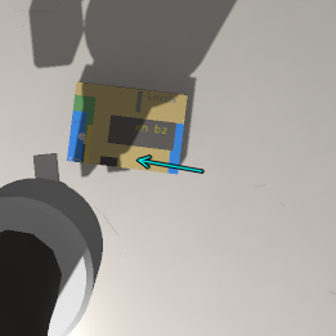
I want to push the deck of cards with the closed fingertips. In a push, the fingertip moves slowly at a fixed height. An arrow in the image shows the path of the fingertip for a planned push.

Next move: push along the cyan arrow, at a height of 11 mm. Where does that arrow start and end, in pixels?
From (202, 171) to (138, 160)

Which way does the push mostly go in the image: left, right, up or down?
left

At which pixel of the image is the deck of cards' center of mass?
(127, 127)

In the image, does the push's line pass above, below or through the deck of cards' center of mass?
Below it

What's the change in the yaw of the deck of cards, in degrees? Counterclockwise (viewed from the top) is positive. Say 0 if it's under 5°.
-17
